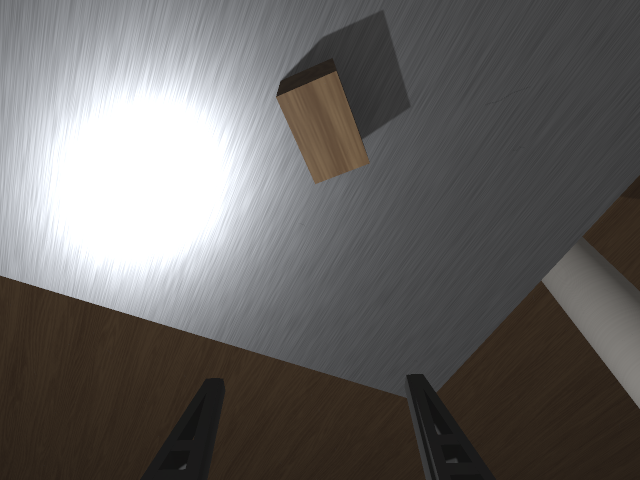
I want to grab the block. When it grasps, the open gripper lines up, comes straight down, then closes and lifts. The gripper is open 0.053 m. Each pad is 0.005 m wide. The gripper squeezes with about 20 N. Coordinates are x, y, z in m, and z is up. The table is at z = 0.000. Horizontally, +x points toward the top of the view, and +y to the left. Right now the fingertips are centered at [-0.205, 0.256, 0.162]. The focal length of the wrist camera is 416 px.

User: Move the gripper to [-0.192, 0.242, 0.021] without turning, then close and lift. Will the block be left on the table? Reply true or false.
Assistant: true

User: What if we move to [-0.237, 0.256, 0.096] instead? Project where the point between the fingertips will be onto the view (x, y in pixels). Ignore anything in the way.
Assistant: [313, 311]

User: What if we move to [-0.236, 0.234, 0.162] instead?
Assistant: [378, 442]

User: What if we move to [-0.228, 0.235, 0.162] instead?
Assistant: [378, 429]

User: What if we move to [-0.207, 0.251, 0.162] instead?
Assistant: [330, 386]
